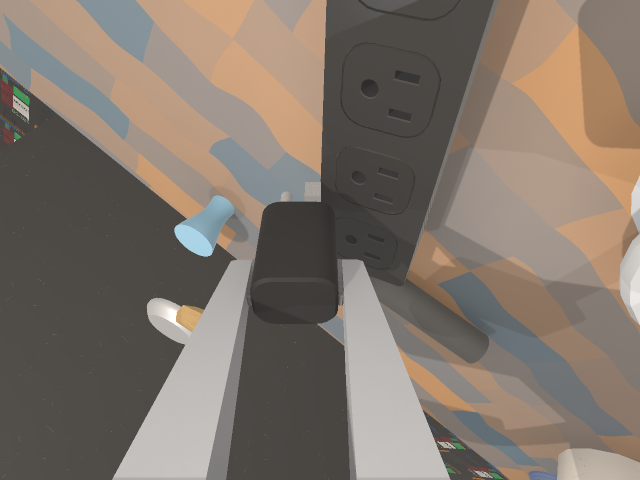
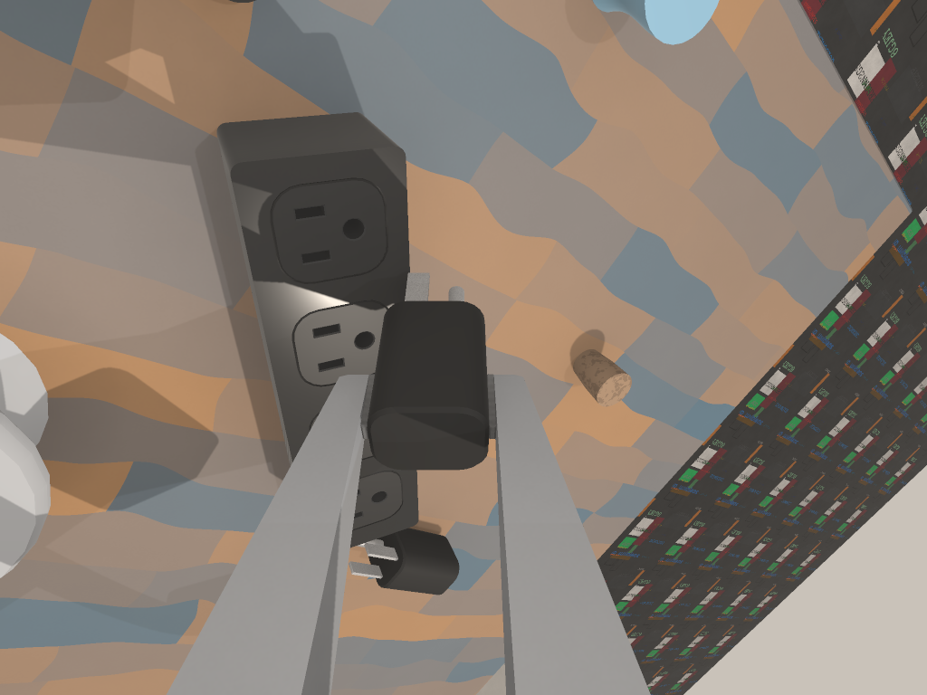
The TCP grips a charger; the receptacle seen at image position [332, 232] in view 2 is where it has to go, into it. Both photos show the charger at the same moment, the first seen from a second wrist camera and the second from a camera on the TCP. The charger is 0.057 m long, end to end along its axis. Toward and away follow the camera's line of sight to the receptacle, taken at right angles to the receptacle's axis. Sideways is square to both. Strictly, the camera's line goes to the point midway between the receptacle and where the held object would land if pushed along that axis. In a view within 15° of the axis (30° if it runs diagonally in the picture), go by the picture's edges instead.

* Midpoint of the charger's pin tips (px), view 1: (300, 195)
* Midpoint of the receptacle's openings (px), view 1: (362, 244)
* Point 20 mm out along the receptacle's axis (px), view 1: (346, 277)
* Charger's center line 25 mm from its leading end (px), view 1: (298, 235)
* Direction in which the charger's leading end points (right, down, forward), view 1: [0.00, -0.68, 0.73]
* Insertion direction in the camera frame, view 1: [0.40, -0.69, 0.60]
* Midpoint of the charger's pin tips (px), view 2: (437, 291)
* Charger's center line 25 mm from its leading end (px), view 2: (434, 347)
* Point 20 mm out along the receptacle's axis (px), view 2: (352, 265)
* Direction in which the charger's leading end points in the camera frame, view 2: [0.00, -0.68, 0.73]
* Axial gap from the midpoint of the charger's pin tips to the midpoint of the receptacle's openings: 4 mm
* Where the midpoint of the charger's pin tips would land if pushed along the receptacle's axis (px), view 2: (432, 285)
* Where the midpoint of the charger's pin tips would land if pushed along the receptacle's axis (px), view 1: (305, 189)

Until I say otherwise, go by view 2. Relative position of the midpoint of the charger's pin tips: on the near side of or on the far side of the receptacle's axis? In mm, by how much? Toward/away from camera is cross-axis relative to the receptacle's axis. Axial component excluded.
33 mm to the far side

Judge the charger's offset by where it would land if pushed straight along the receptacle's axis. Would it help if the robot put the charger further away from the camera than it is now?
No

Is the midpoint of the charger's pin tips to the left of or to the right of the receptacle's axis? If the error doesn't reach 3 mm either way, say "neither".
Right

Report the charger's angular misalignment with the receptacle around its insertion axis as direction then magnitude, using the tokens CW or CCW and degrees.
CCW 3

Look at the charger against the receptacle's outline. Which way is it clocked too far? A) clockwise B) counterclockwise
B

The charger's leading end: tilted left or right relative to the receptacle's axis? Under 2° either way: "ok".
Right

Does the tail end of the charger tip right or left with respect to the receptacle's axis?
Left

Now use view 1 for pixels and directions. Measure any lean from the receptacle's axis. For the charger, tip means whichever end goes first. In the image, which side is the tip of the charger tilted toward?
Left

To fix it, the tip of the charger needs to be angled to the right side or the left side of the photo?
It needs to be angled to the right side.

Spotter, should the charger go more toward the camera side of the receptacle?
No

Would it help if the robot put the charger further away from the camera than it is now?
Yes
